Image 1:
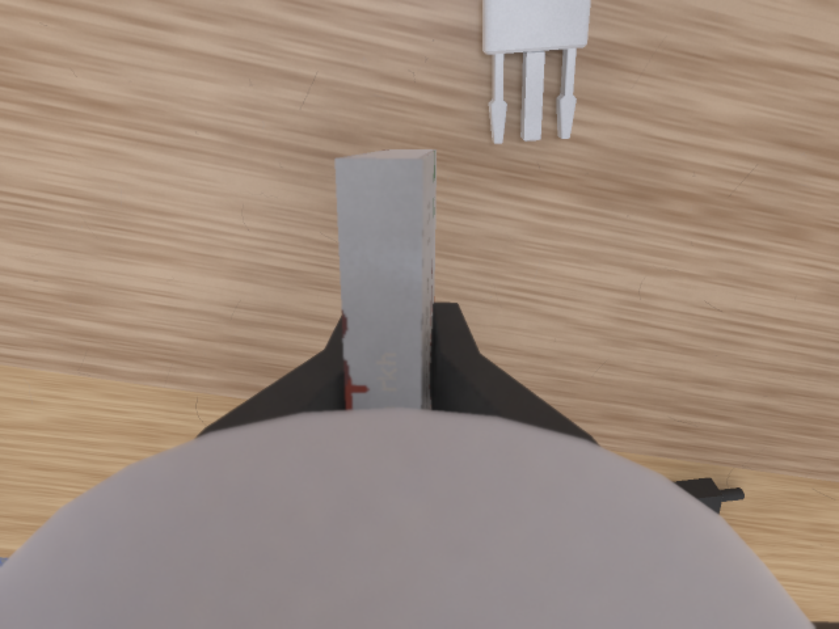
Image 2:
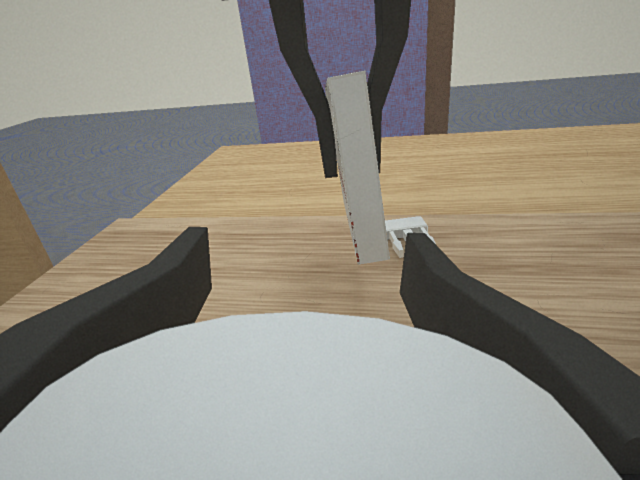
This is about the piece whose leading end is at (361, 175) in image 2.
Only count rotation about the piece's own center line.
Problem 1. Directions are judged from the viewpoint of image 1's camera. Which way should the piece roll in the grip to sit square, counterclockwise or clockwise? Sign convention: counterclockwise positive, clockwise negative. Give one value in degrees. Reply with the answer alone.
5
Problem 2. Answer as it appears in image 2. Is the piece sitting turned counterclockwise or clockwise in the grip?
counterclockwise
